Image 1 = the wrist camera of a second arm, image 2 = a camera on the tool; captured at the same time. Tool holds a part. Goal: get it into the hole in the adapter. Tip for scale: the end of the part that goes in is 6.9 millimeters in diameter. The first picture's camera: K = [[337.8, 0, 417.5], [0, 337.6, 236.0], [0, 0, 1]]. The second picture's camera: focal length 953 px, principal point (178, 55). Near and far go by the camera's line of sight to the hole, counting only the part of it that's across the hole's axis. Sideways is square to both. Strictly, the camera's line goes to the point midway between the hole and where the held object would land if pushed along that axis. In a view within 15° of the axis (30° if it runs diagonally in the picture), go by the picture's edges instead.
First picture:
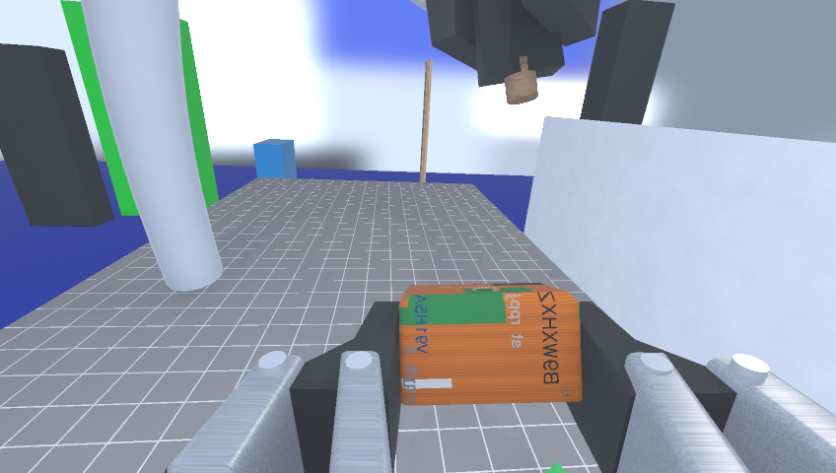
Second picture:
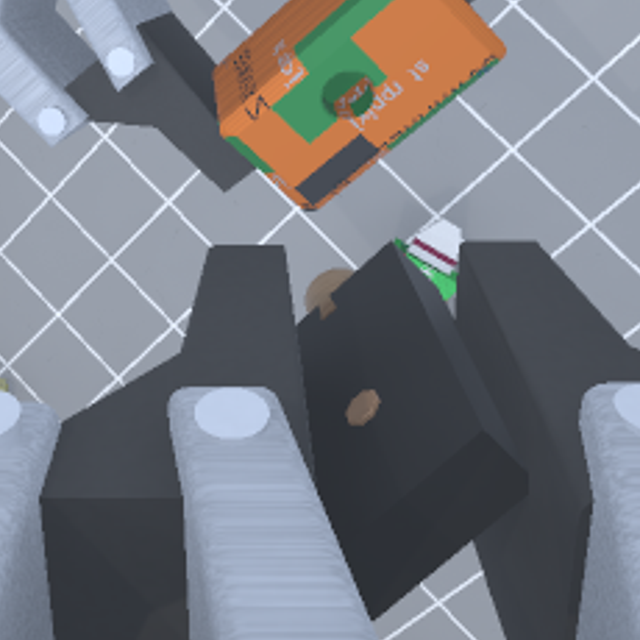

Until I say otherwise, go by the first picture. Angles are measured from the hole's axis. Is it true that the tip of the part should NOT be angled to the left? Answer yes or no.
no
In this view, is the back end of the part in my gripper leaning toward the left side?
Yes
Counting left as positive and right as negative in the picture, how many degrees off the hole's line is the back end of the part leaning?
5°
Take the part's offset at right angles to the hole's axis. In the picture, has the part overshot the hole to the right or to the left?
It has overshot to the right.
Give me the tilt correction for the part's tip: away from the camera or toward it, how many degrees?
Toward the camera, 10°
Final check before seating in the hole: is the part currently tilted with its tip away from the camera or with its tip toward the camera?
It is tilted with its tip 10° away from the camera.
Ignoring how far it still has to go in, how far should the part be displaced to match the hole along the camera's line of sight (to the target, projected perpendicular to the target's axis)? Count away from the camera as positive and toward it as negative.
+2.2 mm
